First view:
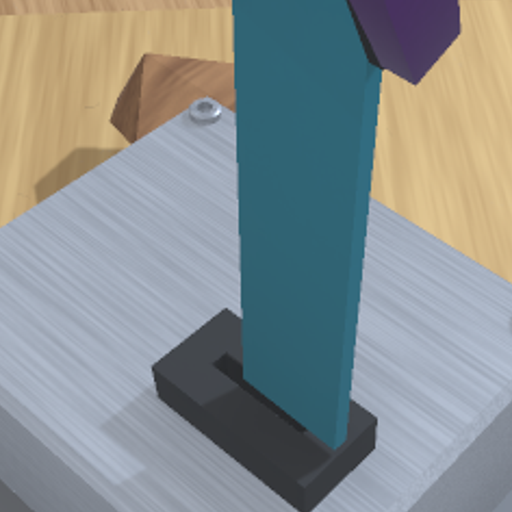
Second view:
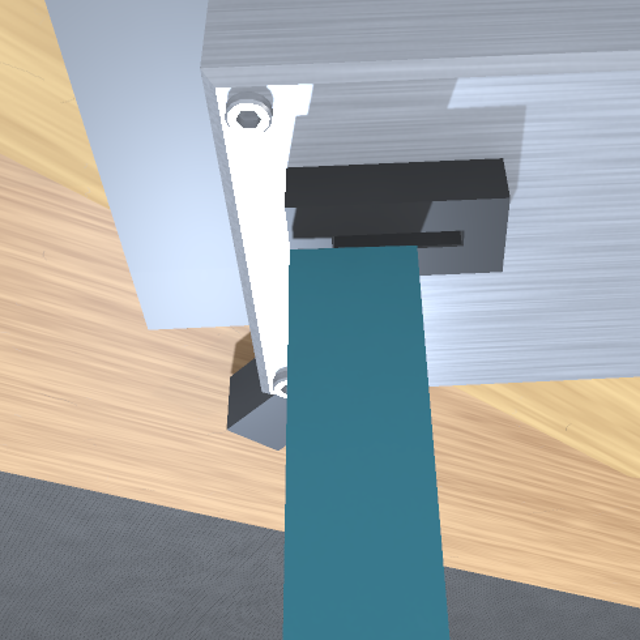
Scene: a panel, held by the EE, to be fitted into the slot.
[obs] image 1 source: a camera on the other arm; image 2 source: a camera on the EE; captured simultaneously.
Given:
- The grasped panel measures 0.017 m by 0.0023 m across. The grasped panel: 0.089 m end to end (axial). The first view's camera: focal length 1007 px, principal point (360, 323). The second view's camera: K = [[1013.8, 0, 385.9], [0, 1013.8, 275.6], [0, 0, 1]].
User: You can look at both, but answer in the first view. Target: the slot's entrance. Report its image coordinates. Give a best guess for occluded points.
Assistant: (262, 391)
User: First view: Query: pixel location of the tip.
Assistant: (293, 409)
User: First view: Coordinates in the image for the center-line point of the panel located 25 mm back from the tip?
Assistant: (297, 280)
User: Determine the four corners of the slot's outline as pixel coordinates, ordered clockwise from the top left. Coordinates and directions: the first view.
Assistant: (211, 363), (225, 352), (315, 420), (302, 433)
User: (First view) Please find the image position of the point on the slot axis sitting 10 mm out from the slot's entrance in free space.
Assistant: (258, 347)
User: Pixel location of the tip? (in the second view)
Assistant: (353, 251)
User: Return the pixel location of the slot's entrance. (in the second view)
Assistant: (398, 241)
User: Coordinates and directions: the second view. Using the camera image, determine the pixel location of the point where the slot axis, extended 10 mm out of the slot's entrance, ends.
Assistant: (402, 298)
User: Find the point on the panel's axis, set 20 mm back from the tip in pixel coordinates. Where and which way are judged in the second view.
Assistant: (357, 379)
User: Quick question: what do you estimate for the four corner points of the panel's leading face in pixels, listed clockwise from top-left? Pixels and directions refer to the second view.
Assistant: (289, 248), (417, 244), (416, 255), (290, 259)
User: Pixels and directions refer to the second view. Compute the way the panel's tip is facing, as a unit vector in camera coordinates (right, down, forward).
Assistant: [-0.05, -0.79, 0.61]
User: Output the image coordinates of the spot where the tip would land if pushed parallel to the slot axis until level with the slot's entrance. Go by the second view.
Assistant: (353, 242)
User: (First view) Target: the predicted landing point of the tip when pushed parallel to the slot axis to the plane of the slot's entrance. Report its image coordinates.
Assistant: (293, 416)
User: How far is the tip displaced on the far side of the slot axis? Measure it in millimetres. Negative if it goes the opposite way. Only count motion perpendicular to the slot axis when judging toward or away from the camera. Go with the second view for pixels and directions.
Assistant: -0.2
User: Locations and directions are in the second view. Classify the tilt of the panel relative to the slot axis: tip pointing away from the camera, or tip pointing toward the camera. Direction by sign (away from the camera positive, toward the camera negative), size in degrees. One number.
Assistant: -3
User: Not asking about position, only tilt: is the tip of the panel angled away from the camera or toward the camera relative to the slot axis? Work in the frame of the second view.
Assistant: toward
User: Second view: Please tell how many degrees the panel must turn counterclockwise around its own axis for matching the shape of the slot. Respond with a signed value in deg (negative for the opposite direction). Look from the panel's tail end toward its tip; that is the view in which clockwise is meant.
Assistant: +1
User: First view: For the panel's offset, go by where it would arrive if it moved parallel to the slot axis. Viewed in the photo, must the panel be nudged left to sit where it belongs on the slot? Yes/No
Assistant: Yes
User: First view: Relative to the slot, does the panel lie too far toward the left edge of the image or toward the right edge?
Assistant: It lies too far toward the right edge.
